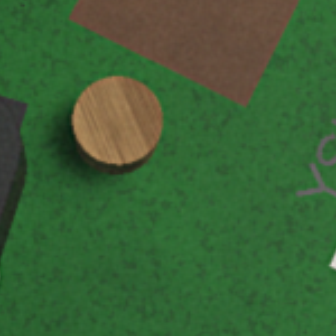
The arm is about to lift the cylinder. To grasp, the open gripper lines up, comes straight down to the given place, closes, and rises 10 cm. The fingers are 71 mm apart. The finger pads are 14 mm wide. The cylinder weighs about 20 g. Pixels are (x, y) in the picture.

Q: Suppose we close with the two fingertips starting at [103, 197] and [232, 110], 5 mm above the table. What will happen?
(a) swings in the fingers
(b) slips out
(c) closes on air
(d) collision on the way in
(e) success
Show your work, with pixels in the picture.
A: Way in: clear.
The fingers overlap it by 23 mm from their tips.
They meet a corner or a slope.
That's too steep for friction to hold.
Answer: b
